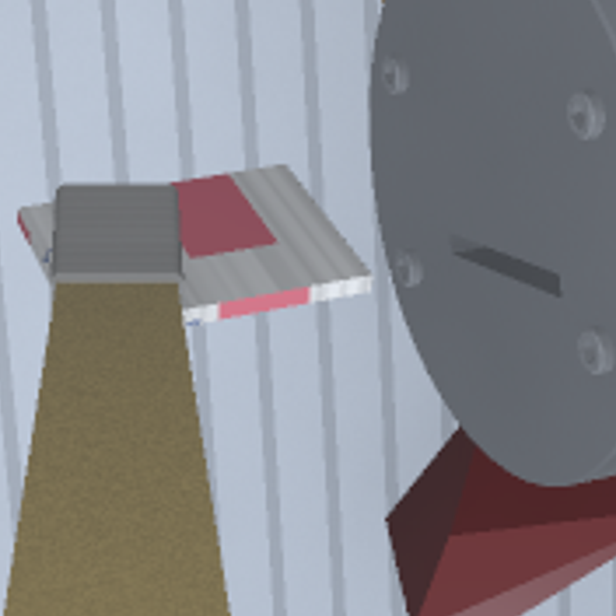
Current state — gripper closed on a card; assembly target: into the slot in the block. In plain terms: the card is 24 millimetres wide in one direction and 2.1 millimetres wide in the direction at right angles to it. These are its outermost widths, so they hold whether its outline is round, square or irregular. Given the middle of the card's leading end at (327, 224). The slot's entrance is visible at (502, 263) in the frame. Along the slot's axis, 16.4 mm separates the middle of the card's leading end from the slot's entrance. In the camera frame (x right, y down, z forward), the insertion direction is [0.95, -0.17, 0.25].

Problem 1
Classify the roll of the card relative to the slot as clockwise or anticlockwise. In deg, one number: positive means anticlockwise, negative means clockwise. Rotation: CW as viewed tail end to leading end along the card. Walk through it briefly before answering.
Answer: Across its leading end, its midline runs from (326, 232) to (328, 216)
Matched to the slot, that would run from (328, 233) to (326, 215)
So it's rolled about 21° clockwise
Final answer: -21

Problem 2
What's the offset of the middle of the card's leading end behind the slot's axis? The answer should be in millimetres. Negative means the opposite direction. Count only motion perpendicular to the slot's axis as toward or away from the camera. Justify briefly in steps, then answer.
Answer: Leading end at (327, 224), slot at (502, 263)
Gap along the axis ≈ 16.4 mm
Pushed straight in, it lands at (462, 200)
Its miss has a component of 27.9 px away from the viewer
Scale that way ≈ 4.12 px/mm
Offset = 27.9 / 4.12 = 6.8 mm
Final answer: +6.8
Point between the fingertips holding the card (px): (116, 255)
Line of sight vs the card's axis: 68°
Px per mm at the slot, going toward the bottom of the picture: 9.2
